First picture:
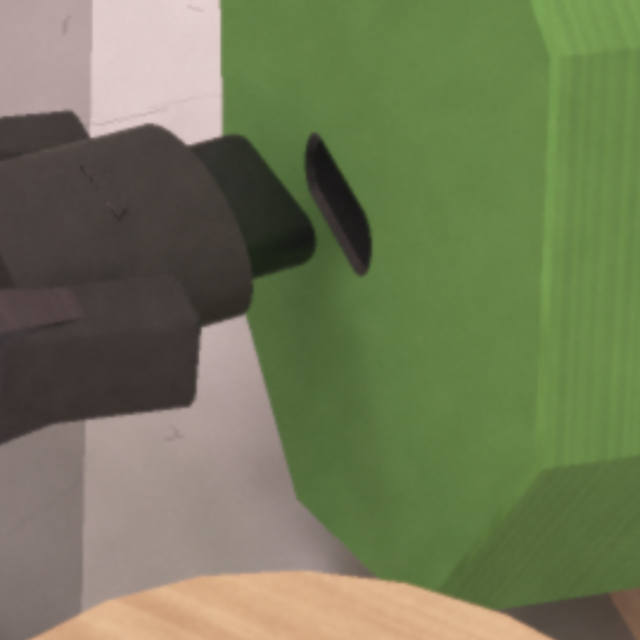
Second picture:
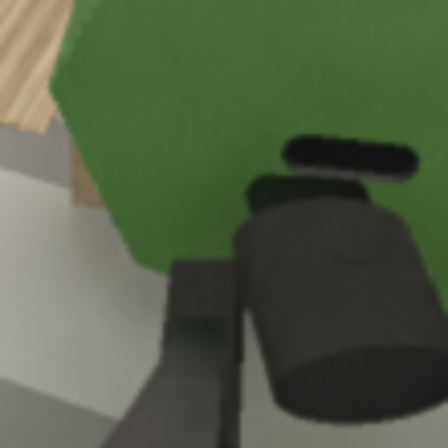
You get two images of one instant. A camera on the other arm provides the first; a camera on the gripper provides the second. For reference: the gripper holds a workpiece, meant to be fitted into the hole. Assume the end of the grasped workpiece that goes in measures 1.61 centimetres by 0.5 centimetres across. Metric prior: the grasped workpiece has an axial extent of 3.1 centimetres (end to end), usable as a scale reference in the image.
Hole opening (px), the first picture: (337, 203)
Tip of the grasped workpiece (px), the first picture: (273, 196)
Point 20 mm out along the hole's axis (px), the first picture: (125, 229)
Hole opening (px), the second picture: (351, 159)
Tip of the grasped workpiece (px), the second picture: (306, 190)
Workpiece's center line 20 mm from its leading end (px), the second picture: (348, 310)
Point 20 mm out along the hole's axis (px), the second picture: (358, 274)
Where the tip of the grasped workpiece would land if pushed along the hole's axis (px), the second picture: (306, 169)
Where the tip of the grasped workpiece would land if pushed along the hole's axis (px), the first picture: (314, 191)

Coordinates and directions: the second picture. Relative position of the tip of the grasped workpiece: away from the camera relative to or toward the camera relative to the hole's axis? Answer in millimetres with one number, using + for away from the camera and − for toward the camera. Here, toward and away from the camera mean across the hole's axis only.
1.4

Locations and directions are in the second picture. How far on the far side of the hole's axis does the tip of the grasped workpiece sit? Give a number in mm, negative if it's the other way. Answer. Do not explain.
1.4

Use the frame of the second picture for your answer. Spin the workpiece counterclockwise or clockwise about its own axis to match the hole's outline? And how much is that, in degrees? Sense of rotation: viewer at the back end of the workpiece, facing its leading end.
8° counterclockwise

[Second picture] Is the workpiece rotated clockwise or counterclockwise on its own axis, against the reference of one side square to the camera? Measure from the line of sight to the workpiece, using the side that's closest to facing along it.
Clockwise

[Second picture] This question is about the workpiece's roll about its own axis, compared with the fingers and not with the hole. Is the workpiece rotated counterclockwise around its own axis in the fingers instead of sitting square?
No

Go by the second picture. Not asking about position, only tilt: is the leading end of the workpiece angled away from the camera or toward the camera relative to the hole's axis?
Toward

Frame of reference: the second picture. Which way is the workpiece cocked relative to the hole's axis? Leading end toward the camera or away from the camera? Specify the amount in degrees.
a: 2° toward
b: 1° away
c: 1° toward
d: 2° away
a

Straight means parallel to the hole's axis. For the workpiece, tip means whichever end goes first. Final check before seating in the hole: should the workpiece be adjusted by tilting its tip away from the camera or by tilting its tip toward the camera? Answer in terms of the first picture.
It should be adjusted by tilting its tip 11° toward the camera.

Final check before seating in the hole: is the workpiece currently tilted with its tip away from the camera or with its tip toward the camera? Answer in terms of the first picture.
It is tilted with its tip 11° away from the camera.

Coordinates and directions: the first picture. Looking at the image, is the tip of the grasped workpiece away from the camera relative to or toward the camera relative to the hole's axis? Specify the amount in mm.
5.8 mm away

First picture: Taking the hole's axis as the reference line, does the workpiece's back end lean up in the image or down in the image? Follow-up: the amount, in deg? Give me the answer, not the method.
8° down

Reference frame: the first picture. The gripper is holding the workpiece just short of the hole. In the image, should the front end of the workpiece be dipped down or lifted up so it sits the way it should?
down
